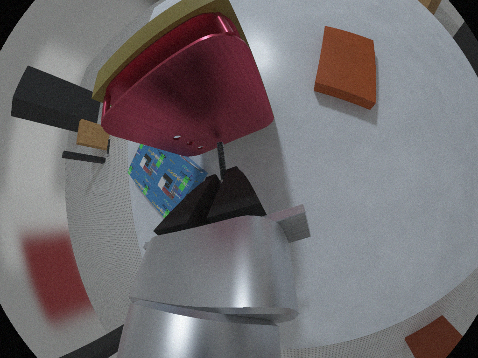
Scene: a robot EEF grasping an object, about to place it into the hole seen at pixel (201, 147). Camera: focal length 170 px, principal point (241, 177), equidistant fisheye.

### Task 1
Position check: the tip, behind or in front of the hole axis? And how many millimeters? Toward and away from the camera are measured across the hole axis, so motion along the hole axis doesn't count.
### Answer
Hard to tell from this view: probably between 11.0 mm in front and 0.0 mm. I'd look again from closer, or from another side.

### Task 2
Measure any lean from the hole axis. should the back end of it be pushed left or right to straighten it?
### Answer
right

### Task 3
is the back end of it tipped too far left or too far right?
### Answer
left

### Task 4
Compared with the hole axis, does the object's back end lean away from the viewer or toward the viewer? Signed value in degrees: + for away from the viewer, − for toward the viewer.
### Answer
3
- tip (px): (219, 142)
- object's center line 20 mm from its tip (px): (222, 164)
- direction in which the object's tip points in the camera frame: [-0.13, -0.98, 0.12]
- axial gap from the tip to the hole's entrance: 2.8 mm
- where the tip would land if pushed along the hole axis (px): (219, 139)
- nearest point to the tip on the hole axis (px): (201, 150)
